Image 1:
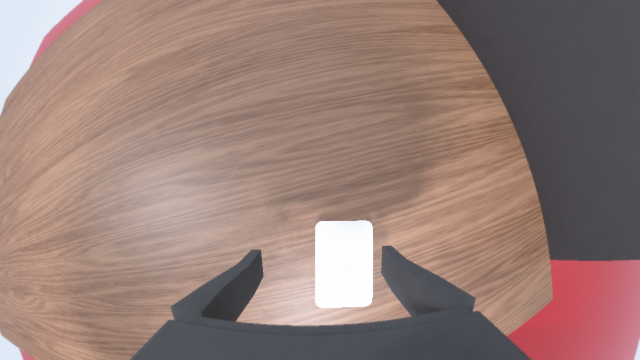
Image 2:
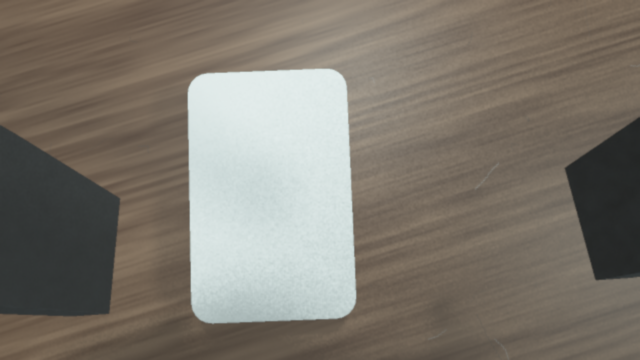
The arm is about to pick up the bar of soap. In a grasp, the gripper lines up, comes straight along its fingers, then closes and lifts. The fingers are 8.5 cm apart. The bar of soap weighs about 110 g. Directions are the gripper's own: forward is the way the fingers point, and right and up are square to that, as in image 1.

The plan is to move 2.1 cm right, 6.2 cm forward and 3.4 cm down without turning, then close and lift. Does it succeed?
No

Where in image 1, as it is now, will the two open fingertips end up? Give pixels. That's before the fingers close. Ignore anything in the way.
[300, 271] and [385, 266]

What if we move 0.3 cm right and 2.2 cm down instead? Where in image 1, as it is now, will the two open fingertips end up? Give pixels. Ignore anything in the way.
[269, 289] and [384, 285]

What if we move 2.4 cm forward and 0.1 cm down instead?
[269, 253] and [374, 250]

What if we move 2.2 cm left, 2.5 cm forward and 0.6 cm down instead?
[244, 257] and [347, 256]

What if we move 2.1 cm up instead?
[259, 235] and [382, 231]

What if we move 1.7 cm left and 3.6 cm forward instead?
[252, 247] and [352, 246]

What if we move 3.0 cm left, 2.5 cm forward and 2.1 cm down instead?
[237, 273] and [337, 273]

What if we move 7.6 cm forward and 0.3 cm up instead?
[279, 232] and [363, 230]

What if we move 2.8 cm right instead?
[301, 263] and [417, 256]
